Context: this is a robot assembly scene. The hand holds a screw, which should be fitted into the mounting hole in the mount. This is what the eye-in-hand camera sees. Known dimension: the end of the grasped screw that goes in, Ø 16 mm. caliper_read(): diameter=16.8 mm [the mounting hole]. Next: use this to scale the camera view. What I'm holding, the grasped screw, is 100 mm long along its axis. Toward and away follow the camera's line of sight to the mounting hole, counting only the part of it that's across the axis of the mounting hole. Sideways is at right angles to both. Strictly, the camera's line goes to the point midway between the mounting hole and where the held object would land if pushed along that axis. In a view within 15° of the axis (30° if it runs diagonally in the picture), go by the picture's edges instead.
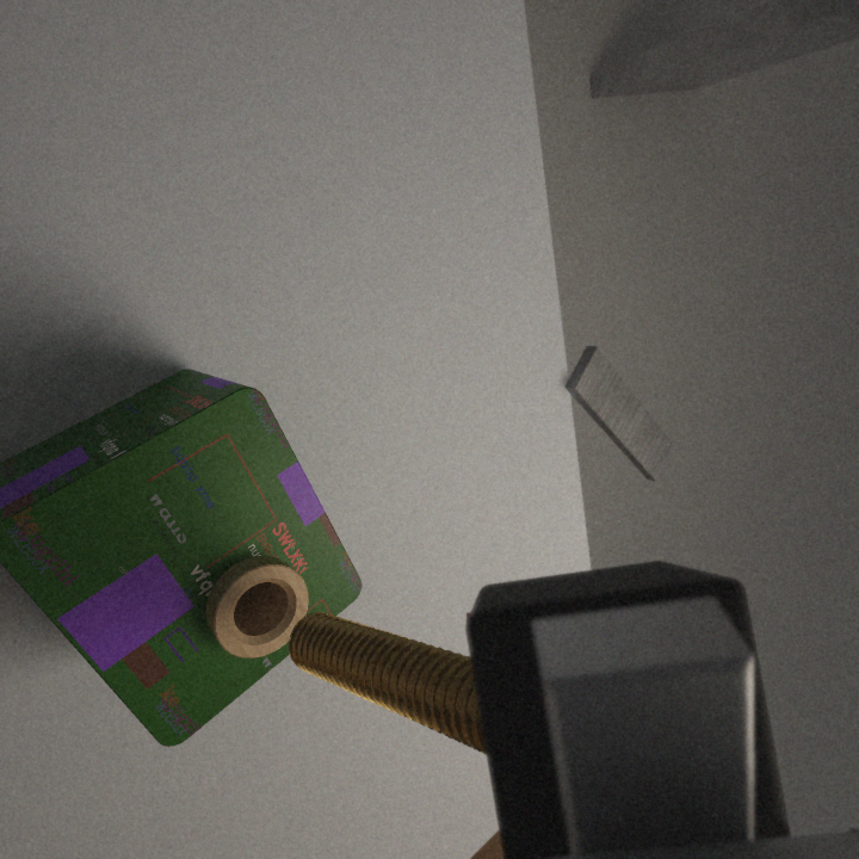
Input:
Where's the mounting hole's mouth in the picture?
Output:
(264, 611)
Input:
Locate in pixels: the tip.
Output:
(312, 640)
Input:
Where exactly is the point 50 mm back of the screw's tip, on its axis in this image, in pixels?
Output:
(431, 685)
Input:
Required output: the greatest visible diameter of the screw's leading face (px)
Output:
56 px
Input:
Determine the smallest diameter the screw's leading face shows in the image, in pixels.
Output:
43 px
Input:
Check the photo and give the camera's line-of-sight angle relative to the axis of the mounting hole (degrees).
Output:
33.7°
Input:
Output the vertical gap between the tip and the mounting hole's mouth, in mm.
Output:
19.9 mm
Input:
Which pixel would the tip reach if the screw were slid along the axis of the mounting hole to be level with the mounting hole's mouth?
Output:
(284, 611)
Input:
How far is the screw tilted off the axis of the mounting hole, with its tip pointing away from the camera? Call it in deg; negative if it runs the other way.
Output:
+8.3
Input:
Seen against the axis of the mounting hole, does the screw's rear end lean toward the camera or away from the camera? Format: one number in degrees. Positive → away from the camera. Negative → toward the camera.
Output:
-8.3
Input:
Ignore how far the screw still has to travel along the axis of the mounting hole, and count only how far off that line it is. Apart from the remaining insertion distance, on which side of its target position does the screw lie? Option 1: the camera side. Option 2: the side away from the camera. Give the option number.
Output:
2
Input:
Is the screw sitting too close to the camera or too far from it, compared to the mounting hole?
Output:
Too far
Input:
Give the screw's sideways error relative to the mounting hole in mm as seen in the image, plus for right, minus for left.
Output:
+4.2 mm
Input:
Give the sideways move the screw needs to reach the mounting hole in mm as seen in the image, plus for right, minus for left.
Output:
-4.2 mm
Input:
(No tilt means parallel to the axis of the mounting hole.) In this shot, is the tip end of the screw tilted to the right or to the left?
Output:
It's tilted to the left.
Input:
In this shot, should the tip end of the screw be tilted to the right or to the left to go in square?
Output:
It should be tilted to the right.
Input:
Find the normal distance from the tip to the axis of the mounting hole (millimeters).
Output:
6.5 mm
